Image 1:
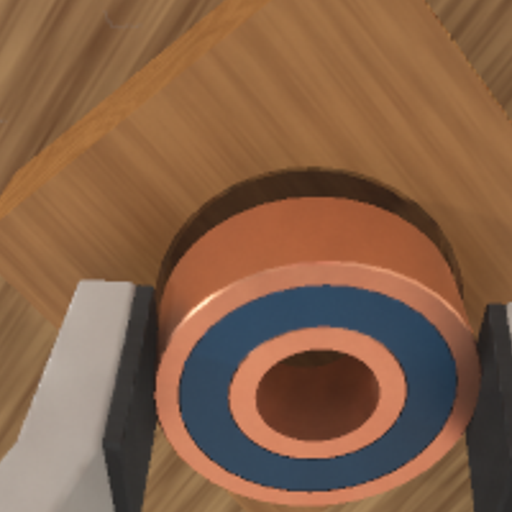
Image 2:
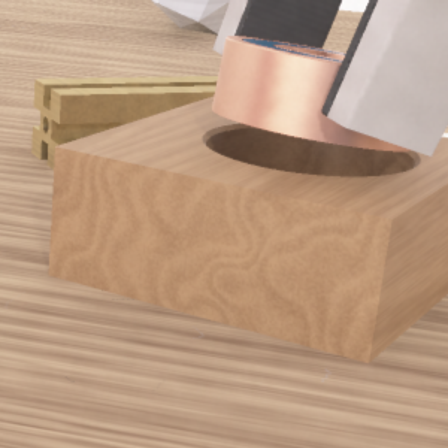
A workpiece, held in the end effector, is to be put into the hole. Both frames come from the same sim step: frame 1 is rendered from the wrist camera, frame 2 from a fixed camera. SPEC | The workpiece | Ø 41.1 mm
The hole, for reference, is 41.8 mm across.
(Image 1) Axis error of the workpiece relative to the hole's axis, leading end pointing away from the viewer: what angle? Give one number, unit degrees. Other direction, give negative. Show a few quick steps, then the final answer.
Leading end at (308, 324)
10 mm back along its center line: (314, 373)
If it were straight, that would be at (311, 365)
The difference has a component of 8.7 px away from the viewer
At about 6.5 px/mm, that's 8.7 / 6.5 = 1.3 mm
Its tail end leans asin(1.3 / 10) = 7° that way, so its leading end points toward the viewer
So: -7
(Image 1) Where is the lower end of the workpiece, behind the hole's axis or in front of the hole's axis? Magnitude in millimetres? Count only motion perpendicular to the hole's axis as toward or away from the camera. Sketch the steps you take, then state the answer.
Image 1: leading end at (308, 324), hole at (308, 310)
Image 2: leading end at (312, 127), hole at (310, 147)
Let g be the gap along the axis, d the offset away from image 1's camera, and s the offset to the right in image 1
s ≈ -0.1 mm
In image 1 it looks 2.0 mm out along the axis: 0.51 g + 0.86 d = 2.0
In image 2 it looks 3.9 mm out along the axis: 0.97 g + 0.13 d + 0.19 s = 3.9
Solving: g = 4.1 mm, d = -0.1 mm
So: in front, 0.1 mm
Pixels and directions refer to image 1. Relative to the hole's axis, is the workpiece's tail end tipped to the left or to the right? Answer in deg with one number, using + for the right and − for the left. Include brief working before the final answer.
Leading end at (308, 324)
10 mm back along its center line: (314, 373)
If it were straight, that would be at (311, 365)
The difference has a component of 2.9 px to the right
At about 7.81 px/mm, that's 2.9 / 7.81 = 0.4 mm
Its tail end leans asin(0.4 / 10) = 2° that way, so its leading end points to the left
So: 2
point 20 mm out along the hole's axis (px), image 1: (313, 393)
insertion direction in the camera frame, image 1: [0.03, -0.46, 0.89]
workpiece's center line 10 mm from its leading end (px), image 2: (324, 77)
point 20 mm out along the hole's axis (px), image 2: (323, 46)
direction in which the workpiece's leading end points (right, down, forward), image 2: [-0.17, 0.94, 0.31]
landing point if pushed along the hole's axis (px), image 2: (310, 147)
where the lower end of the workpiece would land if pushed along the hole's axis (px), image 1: (307, 310)
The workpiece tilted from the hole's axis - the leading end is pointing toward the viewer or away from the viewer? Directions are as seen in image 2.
toward
